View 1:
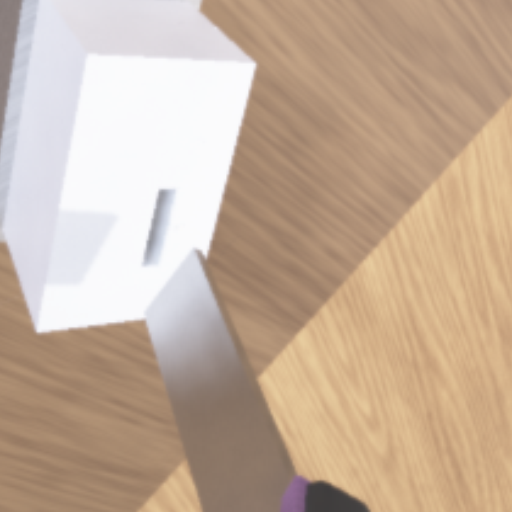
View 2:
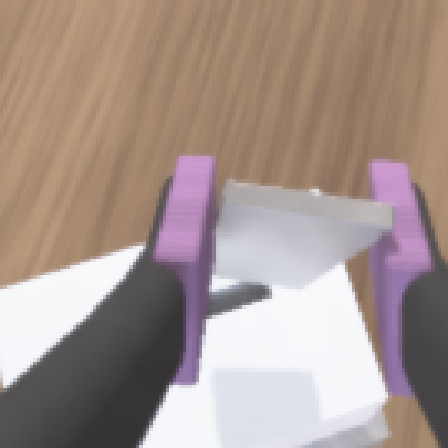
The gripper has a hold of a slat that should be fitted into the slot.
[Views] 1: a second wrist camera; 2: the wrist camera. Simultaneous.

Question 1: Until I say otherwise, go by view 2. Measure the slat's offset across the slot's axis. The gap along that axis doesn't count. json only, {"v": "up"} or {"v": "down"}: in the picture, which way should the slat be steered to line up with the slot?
{"v": "down"}

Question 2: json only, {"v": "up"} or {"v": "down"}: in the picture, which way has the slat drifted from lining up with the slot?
{"v": "up"}

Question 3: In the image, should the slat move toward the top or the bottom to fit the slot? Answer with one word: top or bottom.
bottom

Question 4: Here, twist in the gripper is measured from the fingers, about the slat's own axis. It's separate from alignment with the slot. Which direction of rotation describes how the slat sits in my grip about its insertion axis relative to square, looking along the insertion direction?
Clockwise

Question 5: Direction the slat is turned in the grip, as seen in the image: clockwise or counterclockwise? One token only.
clockwise

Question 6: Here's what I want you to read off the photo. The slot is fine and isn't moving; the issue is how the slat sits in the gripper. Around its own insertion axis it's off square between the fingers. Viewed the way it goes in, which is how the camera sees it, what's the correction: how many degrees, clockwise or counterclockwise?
5.2 degrees counterclockwise

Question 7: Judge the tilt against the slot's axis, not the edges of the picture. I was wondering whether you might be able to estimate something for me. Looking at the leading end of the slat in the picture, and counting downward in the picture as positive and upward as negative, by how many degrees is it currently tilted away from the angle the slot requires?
-6.7°

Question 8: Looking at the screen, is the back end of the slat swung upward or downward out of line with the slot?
downward

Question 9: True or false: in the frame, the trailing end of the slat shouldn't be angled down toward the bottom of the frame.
True

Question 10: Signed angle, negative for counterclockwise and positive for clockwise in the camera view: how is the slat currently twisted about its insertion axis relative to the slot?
23.6°

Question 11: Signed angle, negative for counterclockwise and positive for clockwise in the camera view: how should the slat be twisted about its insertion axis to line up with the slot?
-23.6°

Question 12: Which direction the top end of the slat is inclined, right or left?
It is inclined to the right.

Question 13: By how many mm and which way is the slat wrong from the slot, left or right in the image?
6 mm right

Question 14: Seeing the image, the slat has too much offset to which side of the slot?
The right
